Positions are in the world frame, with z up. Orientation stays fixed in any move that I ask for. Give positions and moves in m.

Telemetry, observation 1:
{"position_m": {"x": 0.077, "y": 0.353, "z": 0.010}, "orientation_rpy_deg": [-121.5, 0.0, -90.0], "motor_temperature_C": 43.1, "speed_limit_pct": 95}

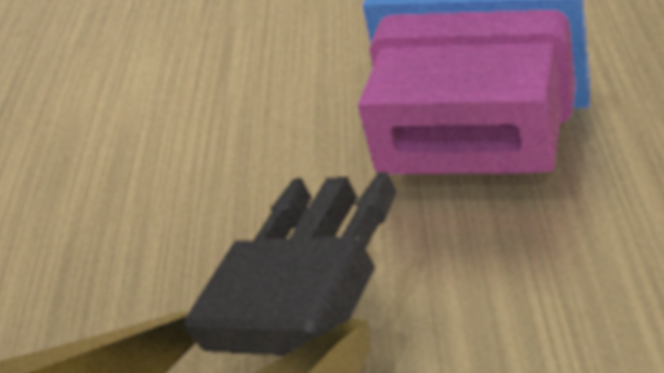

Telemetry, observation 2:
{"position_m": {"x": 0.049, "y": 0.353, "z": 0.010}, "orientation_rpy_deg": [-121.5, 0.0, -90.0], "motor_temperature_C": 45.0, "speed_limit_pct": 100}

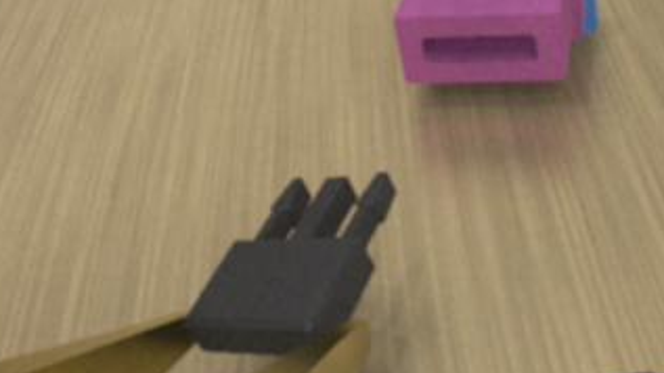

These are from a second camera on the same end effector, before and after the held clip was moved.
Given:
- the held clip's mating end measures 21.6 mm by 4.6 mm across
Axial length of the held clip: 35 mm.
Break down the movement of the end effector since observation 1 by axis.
{"x": -0.028, "y": 0.000, "z": 0.000}
